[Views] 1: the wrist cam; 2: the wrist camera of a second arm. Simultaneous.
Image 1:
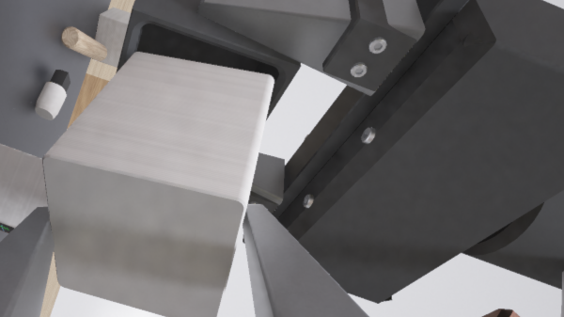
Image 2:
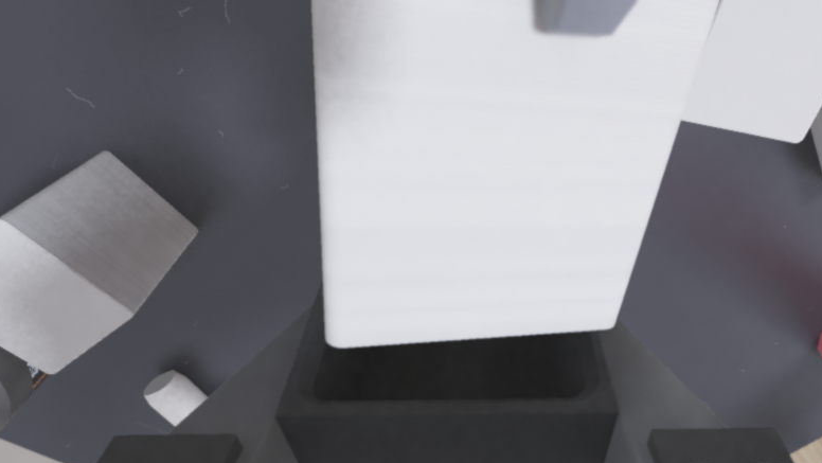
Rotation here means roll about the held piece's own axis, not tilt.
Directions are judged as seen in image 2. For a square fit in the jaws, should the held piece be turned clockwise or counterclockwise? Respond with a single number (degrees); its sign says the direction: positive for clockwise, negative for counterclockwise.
-5.6
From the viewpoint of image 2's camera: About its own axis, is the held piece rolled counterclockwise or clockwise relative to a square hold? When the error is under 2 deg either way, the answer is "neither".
clockwise
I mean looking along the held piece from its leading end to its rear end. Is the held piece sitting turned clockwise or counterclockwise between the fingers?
counterclockwise
